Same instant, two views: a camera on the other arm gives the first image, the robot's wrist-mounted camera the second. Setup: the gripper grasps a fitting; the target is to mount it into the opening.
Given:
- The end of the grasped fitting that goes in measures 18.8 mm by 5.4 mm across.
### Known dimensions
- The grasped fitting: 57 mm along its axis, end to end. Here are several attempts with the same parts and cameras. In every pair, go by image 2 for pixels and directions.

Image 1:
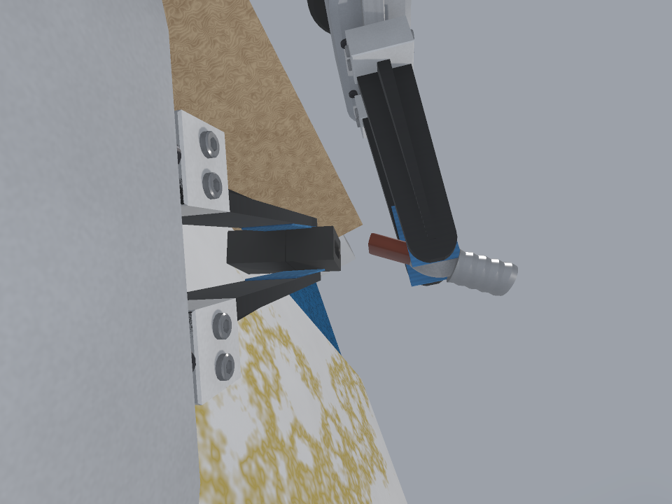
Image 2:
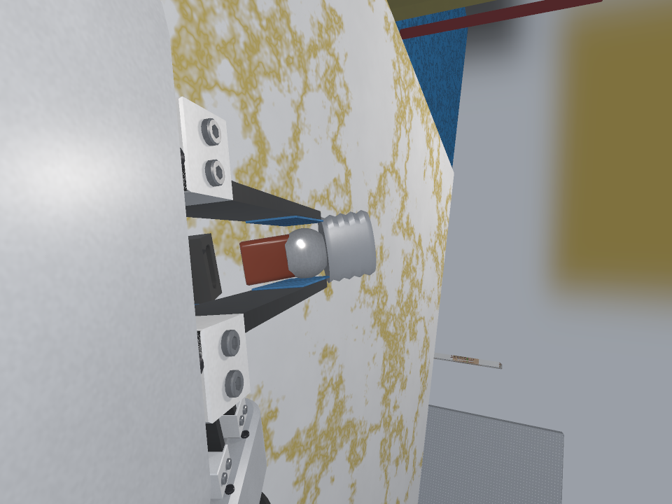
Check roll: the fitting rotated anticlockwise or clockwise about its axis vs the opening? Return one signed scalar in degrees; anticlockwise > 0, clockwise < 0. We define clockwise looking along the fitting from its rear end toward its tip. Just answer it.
-3.5
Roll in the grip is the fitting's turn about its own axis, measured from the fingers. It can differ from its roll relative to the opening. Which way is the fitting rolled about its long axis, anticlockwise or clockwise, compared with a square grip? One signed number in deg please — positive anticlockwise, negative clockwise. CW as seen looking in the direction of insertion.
6.1
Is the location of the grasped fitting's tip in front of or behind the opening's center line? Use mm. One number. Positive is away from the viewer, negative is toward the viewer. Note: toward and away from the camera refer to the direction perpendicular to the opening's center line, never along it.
-2.1
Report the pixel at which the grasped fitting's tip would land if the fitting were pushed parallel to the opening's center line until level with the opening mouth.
(209, 268)

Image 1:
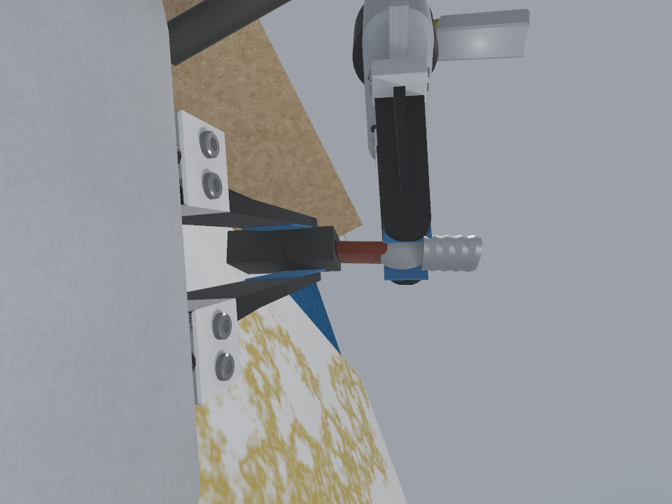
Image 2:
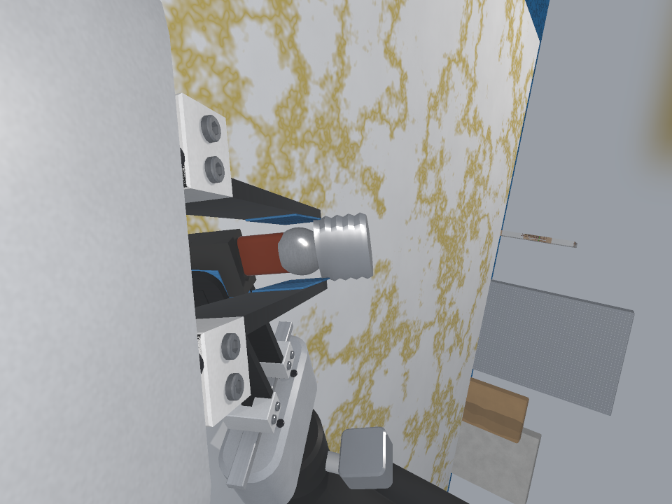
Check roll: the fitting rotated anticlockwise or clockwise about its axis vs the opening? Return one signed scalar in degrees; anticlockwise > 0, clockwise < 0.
-6.3
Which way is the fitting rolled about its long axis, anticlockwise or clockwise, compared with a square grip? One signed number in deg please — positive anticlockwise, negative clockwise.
20.7
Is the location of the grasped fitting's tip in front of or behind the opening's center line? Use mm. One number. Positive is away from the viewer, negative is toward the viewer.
-0.7
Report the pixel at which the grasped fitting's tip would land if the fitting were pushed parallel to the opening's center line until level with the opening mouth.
(241, 256)

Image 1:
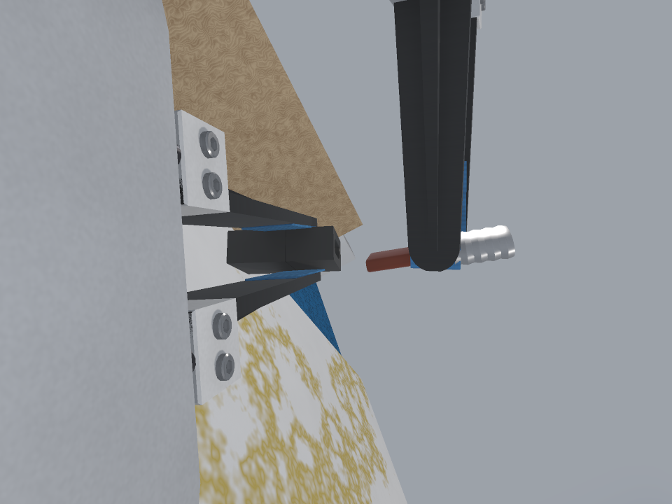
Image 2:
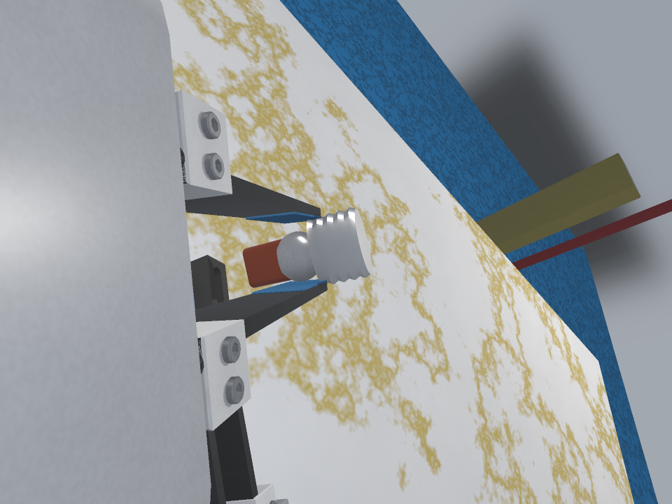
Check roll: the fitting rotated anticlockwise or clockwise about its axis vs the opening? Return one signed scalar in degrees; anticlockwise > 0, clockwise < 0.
23.4
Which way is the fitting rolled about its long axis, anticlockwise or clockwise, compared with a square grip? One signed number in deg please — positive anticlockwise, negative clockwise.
1.8
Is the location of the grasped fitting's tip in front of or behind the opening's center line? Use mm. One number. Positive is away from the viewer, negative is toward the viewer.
7.0
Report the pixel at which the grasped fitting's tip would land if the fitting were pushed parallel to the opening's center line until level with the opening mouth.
(224, 277)

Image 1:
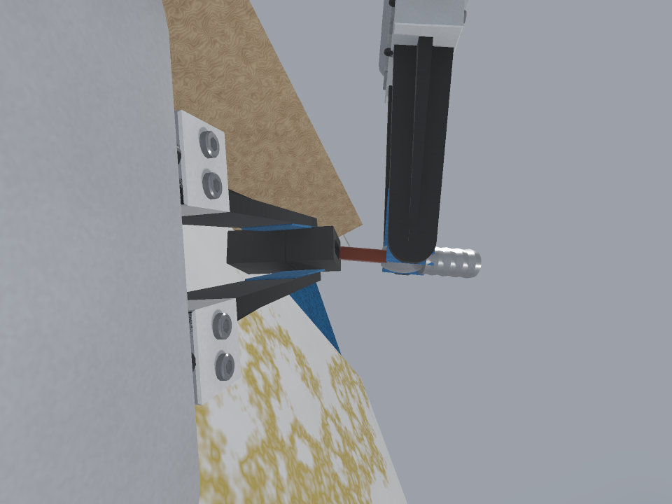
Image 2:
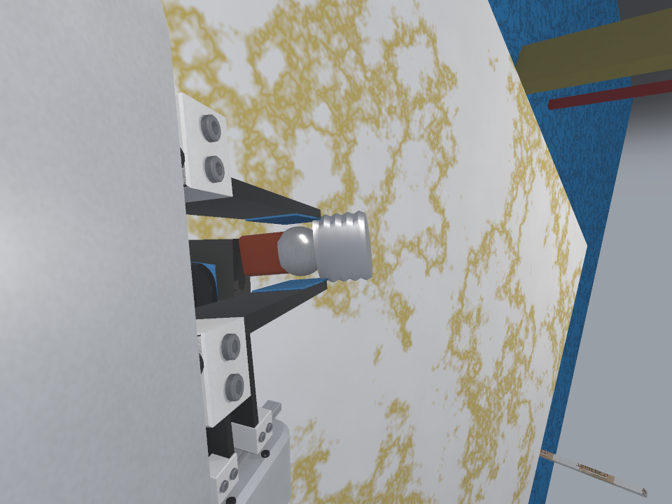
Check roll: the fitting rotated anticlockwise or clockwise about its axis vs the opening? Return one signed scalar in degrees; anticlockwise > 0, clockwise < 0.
9.3
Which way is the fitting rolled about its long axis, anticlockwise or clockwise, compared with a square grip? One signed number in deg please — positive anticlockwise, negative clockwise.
9.3
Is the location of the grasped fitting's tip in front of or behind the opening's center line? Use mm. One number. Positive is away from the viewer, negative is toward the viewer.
0.0
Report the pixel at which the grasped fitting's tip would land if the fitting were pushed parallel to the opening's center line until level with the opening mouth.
(242, 256)

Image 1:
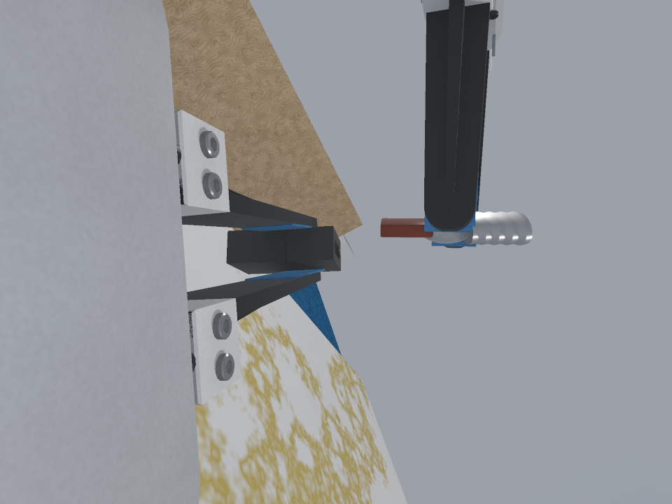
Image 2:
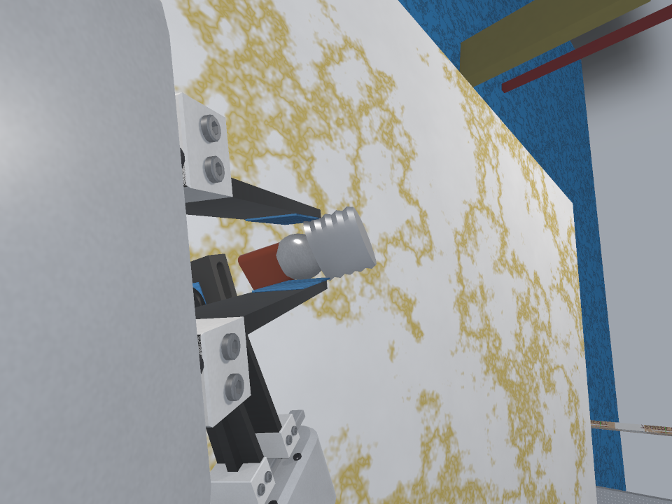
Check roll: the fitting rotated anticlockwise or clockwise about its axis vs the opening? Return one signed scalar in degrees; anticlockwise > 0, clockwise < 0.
26.9
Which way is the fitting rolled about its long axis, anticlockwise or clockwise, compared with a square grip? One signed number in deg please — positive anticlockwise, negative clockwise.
26.9
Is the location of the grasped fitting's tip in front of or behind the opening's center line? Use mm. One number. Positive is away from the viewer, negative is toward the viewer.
-8.8
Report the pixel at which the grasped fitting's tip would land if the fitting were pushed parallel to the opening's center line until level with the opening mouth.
(214, 284)
